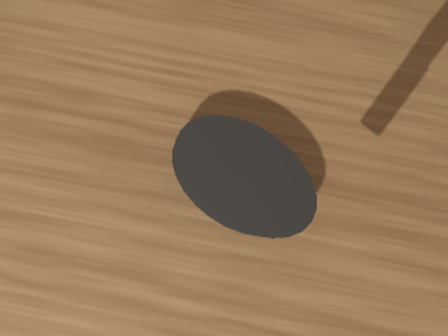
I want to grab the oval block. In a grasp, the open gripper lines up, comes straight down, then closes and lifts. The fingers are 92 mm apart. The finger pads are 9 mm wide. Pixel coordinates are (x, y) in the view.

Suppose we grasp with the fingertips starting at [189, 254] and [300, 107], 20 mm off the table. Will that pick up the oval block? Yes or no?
Yes
